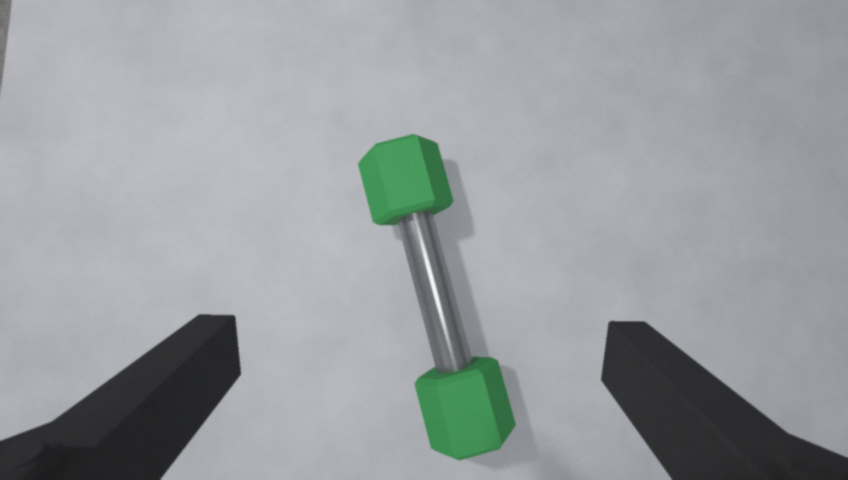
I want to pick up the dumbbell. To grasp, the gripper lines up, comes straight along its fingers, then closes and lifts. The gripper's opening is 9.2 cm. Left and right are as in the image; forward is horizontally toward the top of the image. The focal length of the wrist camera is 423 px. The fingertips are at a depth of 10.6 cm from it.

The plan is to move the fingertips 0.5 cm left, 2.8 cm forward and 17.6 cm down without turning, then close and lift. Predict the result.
It swings in the fingers, since they grip too far from its center of mass.

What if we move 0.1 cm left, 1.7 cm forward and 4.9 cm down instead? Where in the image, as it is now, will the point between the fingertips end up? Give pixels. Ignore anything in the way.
(418, 282)

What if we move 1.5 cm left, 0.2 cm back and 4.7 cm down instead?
(380, 335)
